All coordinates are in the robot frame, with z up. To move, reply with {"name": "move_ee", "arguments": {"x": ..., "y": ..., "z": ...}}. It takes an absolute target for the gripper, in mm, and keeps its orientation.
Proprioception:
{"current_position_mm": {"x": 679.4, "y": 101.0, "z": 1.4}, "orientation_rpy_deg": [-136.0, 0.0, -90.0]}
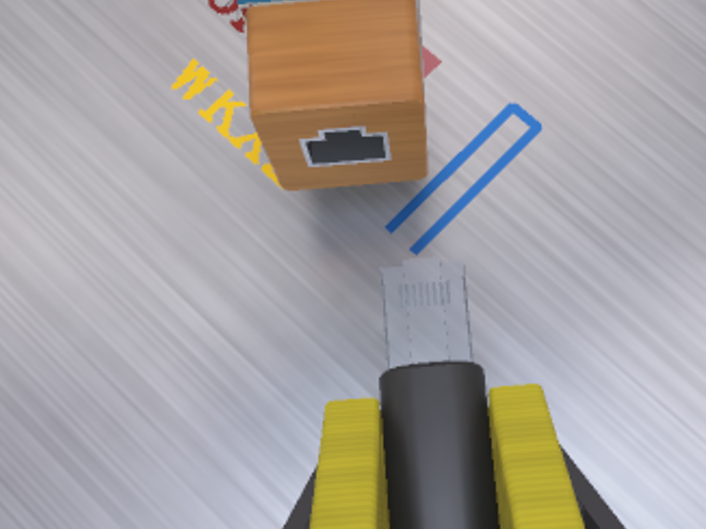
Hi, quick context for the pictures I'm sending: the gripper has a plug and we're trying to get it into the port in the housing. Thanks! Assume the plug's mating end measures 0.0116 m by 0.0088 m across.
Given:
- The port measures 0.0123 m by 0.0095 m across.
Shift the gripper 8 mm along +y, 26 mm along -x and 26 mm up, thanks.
{"name": "move_ee", "arguments": {"x": 653.4, "y": 109.0, "z": 27.4}}
